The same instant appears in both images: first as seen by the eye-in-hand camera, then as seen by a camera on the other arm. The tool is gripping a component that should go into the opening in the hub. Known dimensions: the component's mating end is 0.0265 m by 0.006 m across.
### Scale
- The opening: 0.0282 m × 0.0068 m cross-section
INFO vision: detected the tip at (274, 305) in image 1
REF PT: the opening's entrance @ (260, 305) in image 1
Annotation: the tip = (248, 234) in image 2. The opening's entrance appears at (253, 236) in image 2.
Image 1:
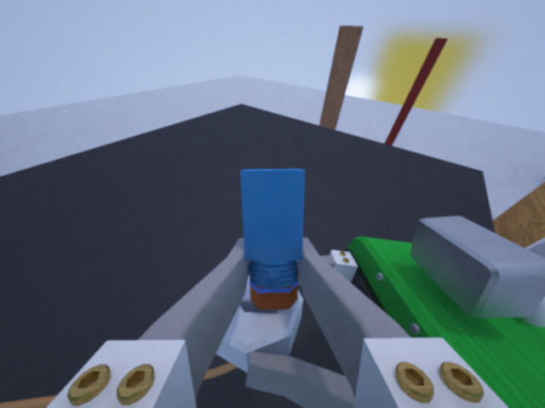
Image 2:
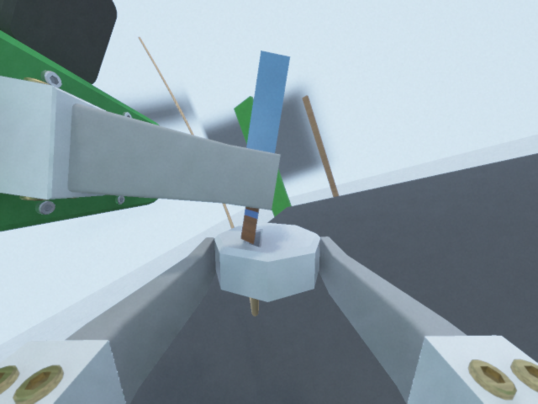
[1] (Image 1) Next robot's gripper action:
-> Swing the component's tail end 9.4° closer to the camera, pivoting on its tip. Twist it 2.0° clockwise, as seen from its tail end. Shift the component 7.6 mm left and 2.5 mm farther from the camera. Then slide it straight in.
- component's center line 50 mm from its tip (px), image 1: (273, 219)
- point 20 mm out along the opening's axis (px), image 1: (259, 279)
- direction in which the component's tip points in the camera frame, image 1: [0.01, 0.97, 0.25]
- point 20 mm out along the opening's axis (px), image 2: (253, 198)
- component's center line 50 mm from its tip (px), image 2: (264, 129)
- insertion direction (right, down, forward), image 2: [0.00, 0.99, 0.11]
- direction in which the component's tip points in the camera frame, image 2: [-0.16, 0.98, 0.09]
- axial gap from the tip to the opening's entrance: 3.3 mm
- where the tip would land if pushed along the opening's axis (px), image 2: (248, 241)
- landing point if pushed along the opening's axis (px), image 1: (274, 309)
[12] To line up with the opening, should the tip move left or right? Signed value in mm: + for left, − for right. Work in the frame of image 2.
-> -2.6
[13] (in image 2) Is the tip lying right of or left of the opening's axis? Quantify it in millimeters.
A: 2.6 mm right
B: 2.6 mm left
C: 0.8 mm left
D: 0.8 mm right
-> B
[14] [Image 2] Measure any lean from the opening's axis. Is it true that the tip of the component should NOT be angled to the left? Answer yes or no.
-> yes
